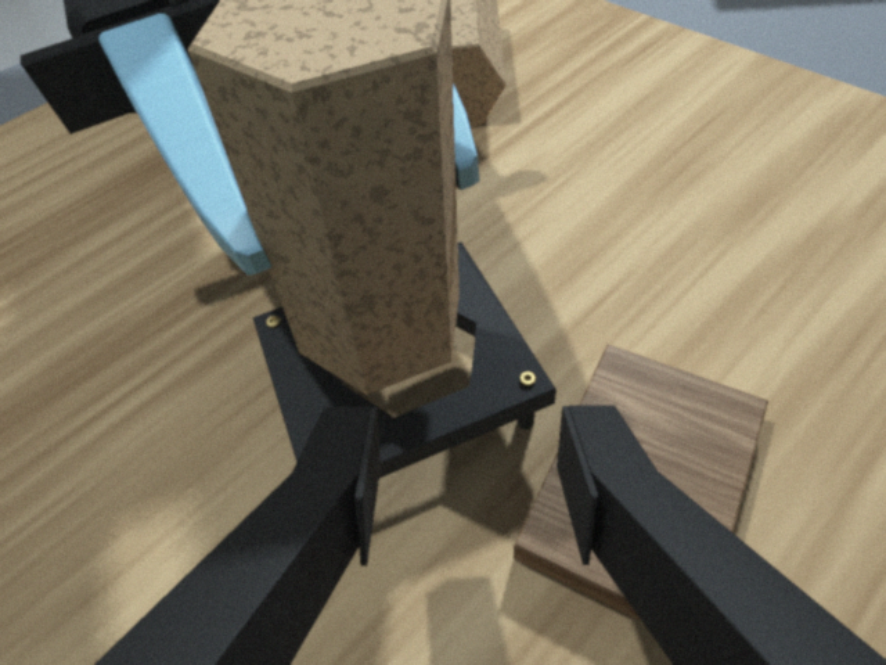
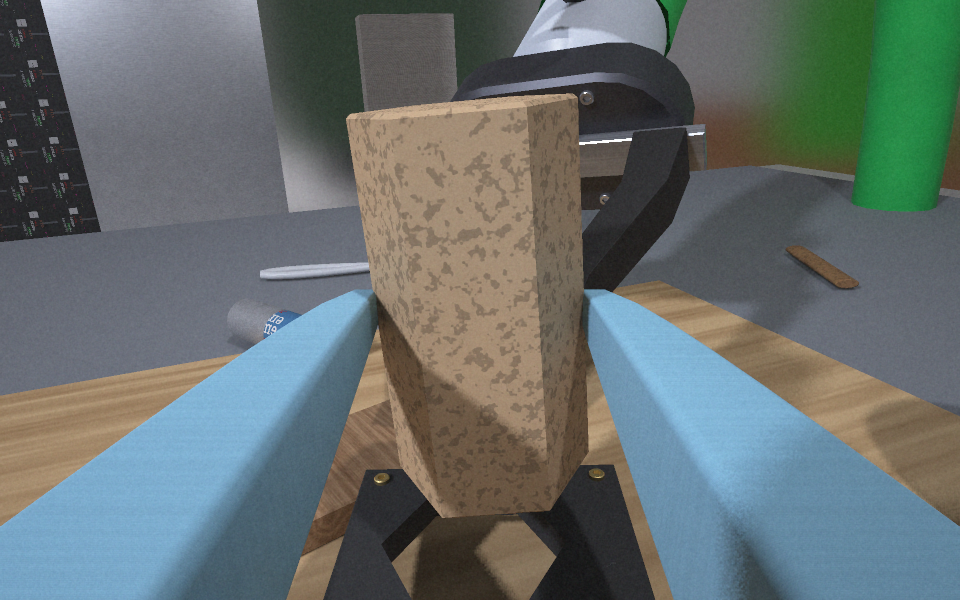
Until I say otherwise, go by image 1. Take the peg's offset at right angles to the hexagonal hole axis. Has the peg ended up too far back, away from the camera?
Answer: No
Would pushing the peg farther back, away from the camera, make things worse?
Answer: No
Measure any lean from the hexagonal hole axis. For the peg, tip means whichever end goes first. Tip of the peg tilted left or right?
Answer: Left
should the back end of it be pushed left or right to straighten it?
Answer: left
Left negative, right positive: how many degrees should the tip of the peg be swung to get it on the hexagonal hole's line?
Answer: 3°
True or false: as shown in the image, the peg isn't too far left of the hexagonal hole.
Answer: False
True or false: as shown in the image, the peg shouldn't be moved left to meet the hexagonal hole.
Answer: True
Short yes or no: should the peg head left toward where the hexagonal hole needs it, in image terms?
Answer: No
